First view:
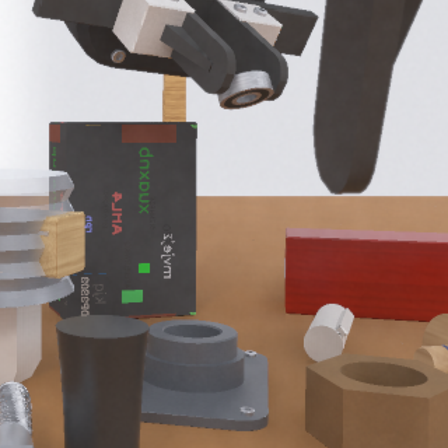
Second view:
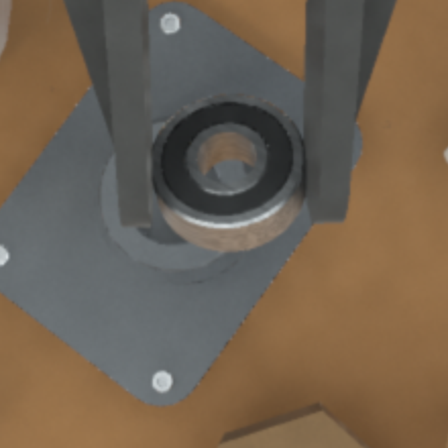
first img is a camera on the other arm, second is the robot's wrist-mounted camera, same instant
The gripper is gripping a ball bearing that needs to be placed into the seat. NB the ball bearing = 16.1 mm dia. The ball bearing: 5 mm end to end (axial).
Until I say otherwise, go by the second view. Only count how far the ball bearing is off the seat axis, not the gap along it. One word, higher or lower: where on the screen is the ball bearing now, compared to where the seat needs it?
lower

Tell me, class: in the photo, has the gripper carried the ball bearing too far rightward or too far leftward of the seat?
It has carried it too far rightward.

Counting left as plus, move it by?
14.1 mm

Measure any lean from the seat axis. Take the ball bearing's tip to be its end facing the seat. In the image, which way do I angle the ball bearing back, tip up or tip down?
Tip up
